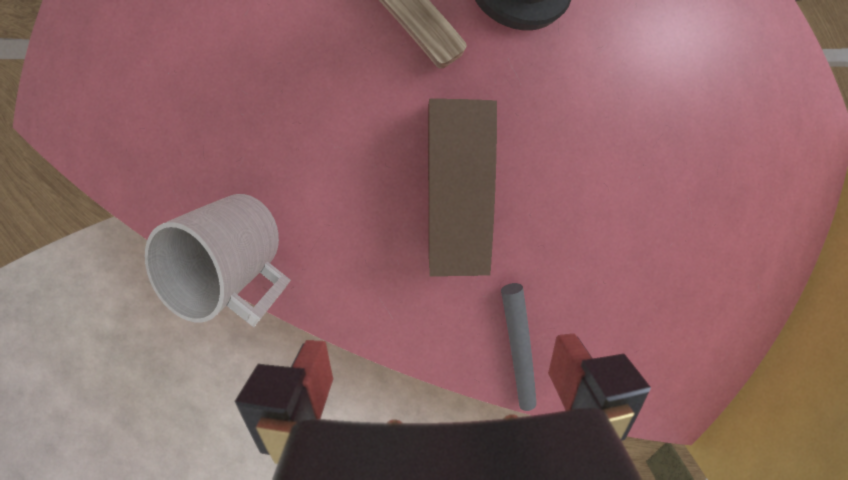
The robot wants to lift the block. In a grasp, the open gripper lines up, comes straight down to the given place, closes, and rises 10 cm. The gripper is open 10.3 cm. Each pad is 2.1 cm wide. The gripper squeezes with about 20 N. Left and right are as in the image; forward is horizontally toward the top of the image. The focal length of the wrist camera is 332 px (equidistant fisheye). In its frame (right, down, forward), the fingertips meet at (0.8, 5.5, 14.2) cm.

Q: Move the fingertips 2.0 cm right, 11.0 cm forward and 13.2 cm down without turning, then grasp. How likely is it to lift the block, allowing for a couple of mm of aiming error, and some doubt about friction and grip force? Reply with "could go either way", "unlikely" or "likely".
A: likely
